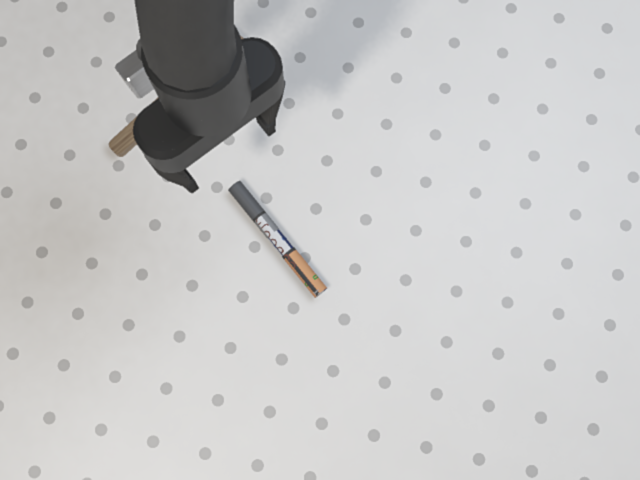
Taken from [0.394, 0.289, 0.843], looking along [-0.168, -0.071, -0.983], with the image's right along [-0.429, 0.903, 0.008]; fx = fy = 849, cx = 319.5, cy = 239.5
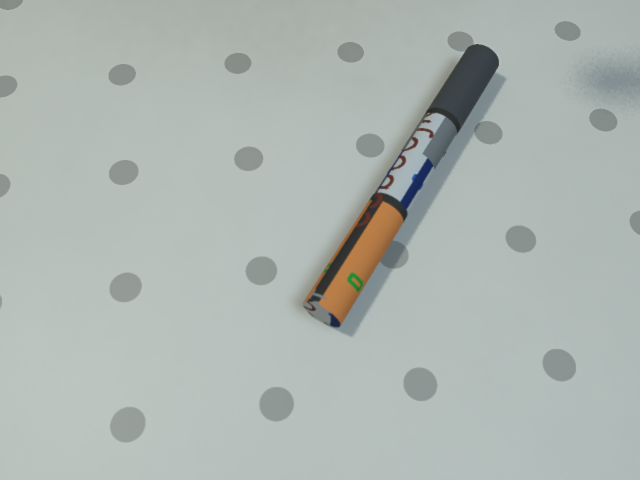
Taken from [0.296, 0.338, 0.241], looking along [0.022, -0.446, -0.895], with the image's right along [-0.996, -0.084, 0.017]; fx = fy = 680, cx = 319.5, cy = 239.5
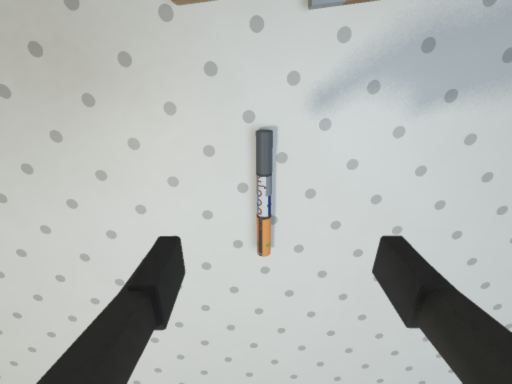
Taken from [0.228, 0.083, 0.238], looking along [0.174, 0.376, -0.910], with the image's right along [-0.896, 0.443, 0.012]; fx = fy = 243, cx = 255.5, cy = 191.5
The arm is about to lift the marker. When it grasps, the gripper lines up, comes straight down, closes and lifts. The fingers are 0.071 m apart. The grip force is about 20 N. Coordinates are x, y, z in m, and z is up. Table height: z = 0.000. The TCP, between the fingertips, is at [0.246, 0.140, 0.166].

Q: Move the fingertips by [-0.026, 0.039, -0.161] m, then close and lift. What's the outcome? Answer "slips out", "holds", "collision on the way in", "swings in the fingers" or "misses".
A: collision on the way in
